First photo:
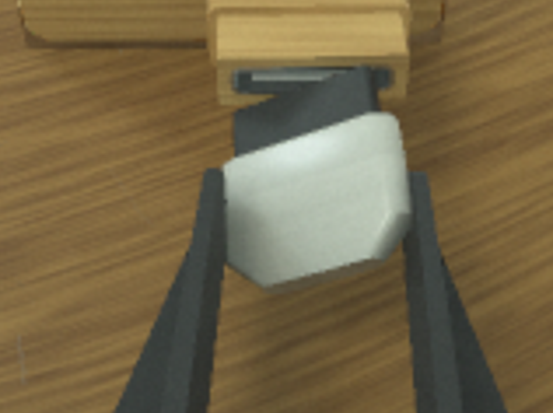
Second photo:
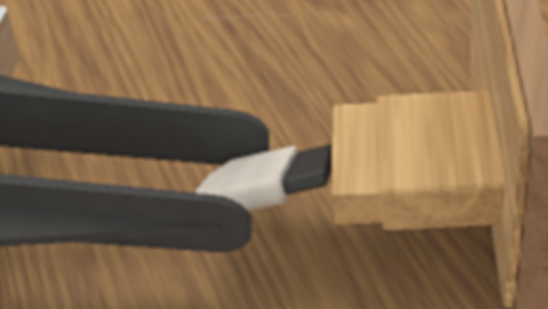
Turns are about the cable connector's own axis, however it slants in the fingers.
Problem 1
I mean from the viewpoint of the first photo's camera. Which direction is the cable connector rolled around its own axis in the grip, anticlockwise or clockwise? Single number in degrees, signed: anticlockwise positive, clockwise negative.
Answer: 26

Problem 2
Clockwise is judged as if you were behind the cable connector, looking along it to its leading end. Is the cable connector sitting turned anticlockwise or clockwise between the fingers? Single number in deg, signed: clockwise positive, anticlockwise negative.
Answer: -26

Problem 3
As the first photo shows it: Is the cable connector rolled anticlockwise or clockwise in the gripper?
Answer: Anticlockwise

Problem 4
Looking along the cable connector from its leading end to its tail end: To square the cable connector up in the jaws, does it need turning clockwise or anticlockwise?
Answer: Anticlockwise
